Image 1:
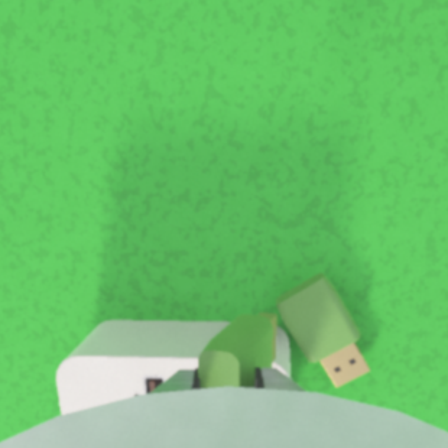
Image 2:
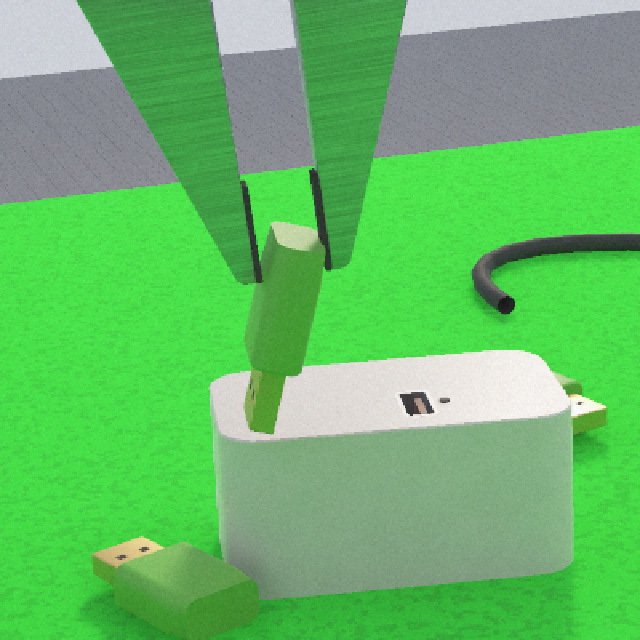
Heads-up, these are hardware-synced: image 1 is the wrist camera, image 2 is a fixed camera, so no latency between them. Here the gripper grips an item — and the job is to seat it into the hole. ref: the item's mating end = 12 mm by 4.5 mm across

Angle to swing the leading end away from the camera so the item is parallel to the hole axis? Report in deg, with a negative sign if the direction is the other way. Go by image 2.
1.0

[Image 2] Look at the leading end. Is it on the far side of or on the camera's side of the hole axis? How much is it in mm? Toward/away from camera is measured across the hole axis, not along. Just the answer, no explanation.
25.5 mm to the camera's side

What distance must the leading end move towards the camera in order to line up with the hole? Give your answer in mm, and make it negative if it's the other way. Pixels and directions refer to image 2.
-25.5

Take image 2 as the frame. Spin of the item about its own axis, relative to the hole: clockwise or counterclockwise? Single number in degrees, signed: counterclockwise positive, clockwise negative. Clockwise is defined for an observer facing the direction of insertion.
0.0
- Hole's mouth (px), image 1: (155, 397)
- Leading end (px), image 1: (267, 335)
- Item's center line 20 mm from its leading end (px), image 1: (242, 364)
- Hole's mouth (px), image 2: (416, 403)
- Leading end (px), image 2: (258, 421)
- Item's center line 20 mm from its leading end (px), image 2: (280, 315)
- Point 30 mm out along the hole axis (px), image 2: (411, 252)
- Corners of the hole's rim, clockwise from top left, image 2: (398, 393), (424, 391), (435, 413), (408, 416)
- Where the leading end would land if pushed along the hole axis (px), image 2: (260, 460)
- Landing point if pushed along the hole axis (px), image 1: (268, 326)
